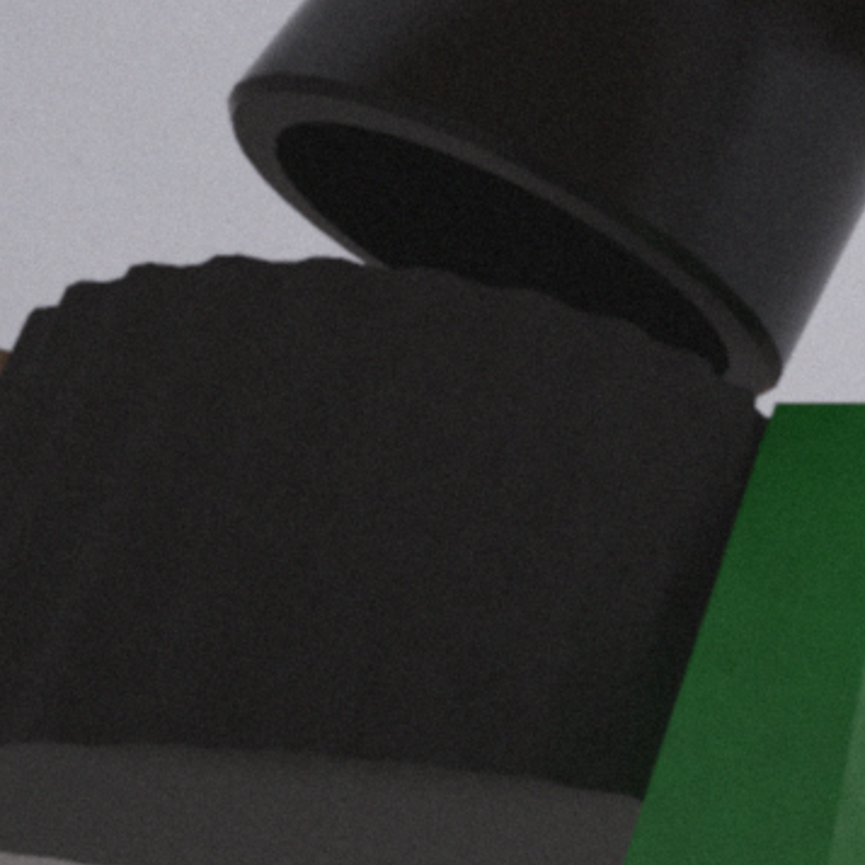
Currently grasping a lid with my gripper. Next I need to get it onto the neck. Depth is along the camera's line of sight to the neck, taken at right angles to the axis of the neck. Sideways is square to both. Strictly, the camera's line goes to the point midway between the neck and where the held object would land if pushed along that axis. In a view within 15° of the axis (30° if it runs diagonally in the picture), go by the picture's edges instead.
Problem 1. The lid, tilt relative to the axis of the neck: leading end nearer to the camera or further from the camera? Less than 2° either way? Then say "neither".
Further

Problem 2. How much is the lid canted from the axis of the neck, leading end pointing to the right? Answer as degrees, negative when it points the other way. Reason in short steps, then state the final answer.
Leading end at [436, 436]
20 mm back along its center line: [326, 824]
If it were straight, that would be at [209, 802]
The difference has a component of 109.9 px to the right
At about 21.8 px/mm, that's 109.9 / 21.8 = 5.0 mm
Its back end leans asin(5.0 / 20) = 14° that way, so its leading end points to the left
Final answer: -14

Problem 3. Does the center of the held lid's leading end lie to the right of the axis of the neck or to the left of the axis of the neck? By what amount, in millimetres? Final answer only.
Right, 1.5 mm

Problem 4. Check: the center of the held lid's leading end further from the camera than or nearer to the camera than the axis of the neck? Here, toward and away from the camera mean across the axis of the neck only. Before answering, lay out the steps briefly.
Leading end at [436, 436], neck at [509, 269]
Gap along the axis ≈ 9.7 mm
Pushed straight on, it lands at [527, 290]
Its miss has a component of 10.8 px further from the camera
Scale that way ≈ 4.83 px/mm
Offset = 10.8 / 4.83 = 2.2 mm
Final answer: Further
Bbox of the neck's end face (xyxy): [233, 92, 765, 404]
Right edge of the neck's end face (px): [753, 397]
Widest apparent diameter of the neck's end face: 597 px
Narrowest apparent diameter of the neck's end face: 163 px
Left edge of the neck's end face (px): [232, 123]
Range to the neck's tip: 8.6 cm
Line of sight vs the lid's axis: 69°
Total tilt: 19°
